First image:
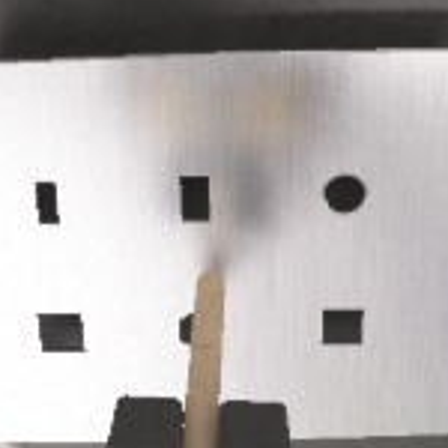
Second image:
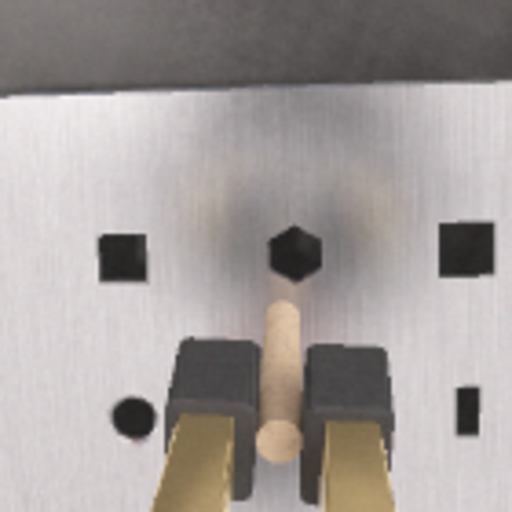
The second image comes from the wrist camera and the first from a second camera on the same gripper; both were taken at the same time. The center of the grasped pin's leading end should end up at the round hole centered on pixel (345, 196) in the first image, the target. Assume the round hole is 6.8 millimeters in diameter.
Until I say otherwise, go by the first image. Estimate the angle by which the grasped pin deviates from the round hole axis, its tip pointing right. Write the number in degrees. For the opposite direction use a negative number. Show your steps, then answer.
Tip at [210, 283]
30 mm back along its center line: [203, 384]
If it were straight, that would be at [206, 379]
The difference has a component of 3.0 px left
At about 6.81 px/mm, that's 3.0 / 6.81 = 0.4 mm
Its back end leans asin(0.4 / 30) = 1° that way, so its tip points right
Answer: 1
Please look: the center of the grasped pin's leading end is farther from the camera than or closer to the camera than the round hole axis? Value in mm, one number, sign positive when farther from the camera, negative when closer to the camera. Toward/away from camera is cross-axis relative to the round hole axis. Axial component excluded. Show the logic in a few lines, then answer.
The first image: tip at [210, 283], round hole at [345, 196]
The second image: tip at [282, 318], round hole at [133, 420]
Let g be the gap along the axis, d the offset away from the first image's camera, and s the offset to the right in the first image
s ≈ -23.6 mm
In the first image it looks 9.4 mm out along the axis: 0.4 g + 0.9 d + 0.15 s = 9.4
In the second image it looks -21.0 mm out along the axis: 0.38 g - 0.84 d + 0.39 s = -21.0
Solving: g = 0.4 mm, d = 14.2 mm
Answer: 14.2
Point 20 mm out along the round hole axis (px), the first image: [357, 249]
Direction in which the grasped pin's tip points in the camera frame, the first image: [0.04, -0.46, 0.89]
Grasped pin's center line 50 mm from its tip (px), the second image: [279, 439]
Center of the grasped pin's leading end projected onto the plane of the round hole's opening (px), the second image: [282, 317]
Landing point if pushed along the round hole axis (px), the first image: [210, 282]
